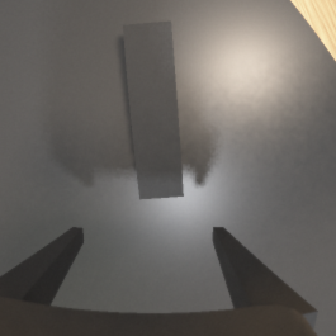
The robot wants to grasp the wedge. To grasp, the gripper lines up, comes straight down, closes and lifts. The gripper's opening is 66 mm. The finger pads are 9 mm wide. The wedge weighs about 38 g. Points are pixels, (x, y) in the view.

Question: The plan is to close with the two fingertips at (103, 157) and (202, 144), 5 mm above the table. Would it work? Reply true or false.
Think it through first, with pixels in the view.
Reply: Way in: clear.
The fingers overlap it by 4 mm from their tips.
Width at the pads: 29 mm
Once gripped, the pads press on it about 5° from head-on.
Weight: about 38 g
Center of mass: (152, 92), 38 mm horizontally from the middle of where it's gripped
The pads can hold that.
Answer: true
